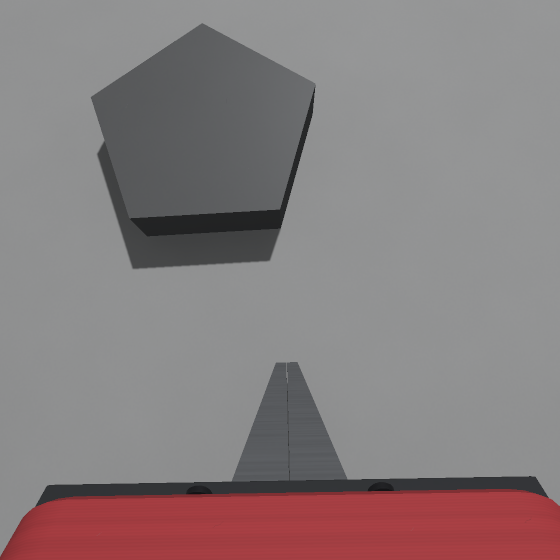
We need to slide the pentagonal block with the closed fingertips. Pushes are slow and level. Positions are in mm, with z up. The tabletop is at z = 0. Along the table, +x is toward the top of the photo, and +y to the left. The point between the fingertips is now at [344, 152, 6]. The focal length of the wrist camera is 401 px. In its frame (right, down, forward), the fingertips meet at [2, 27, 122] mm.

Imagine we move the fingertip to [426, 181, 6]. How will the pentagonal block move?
It slides along with almost no turn.

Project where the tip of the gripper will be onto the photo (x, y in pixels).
[203, 131]

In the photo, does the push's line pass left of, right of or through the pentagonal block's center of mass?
Through it

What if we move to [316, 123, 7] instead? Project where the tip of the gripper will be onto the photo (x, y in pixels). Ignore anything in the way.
[389, 469]
